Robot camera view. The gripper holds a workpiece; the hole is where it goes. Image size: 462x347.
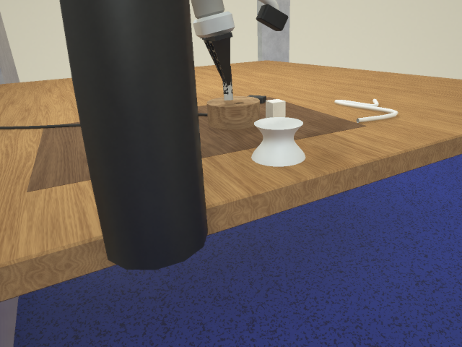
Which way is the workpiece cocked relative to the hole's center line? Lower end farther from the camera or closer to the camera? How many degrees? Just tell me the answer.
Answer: closer, 10 deg
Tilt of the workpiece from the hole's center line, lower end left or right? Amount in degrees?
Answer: right, 2 deg
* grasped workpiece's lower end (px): [228, 100]
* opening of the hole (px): [239, 102]
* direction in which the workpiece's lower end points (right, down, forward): [0.07, 0.97, 0.21]
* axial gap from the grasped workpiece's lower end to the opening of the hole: 5 mm
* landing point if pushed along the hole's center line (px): [228, 103]
